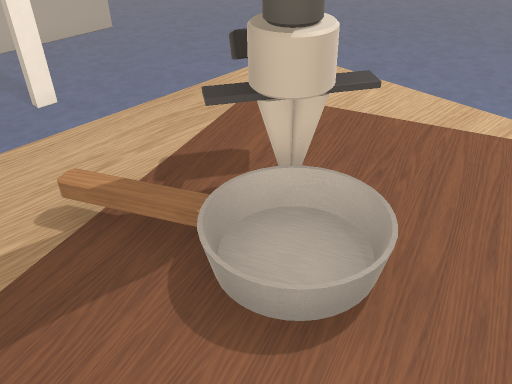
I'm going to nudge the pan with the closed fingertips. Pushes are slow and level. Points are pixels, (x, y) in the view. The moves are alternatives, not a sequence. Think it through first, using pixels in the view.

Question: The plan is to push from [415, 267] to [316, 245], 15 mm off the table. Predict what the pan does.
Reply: Center of mass: [279, 239]
The line of the push goes through the center of mass.
That leaves almost no lever to turn it.
Answer: It slides along with almost no turn.

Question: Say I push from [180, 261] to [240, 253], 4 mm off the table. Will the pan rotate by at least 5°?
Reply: Center of mass: [279, 239]
The line of the push goes through the center of mass.
That leaves almost no lever to turn it.
Answer: No.

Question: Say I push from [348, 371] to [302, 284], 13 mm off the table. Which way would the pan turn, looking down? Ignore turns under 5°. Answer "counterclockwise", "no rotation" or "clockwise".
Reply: Center of mass: [279, 239]
Looking along the push, its line passes 1 mm left of the center of mass.
That leaves almost no lever to turn it.
Answer: no rotation

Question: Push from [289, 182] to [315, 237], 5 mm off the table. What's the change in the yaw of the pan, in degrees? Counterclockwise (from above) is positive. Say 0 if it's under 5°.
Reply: Center of mass: [279, 239]
Looking along the push, its line passes 28 mm left of the center of mass.
Pushing on the left turns it clockwise.
Answer: -20

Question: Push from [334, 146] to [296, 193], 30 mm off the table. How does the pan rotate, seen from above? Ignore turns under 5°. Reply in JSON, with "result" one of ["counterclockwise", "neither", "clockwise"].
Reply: Center of mass: [279, 239]
Looking along the push, its line passes 3 mm right of the center of mass.
That leaves almost no lever to turn it.
Answer: {"result": "neither"}
